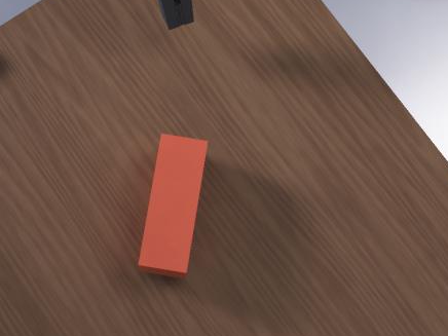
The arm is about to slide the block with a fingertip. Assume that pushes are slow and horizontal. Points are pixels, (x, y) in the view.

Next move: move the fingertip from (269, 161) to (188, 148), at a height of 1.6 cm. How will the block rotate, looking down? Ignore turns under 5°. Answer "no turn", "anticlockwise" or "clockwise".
anticlockwise
